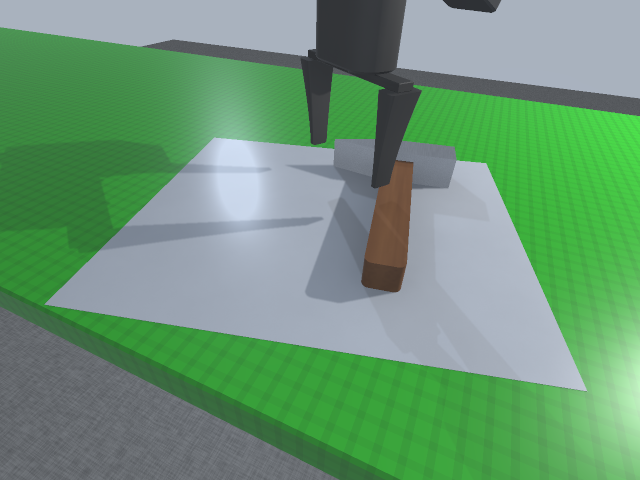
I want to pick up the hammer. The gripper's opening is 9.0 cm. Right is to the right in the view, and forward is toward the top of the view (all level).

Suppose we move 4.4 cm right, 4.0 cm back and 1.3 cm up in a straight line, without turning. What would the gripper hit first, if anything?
Nothing
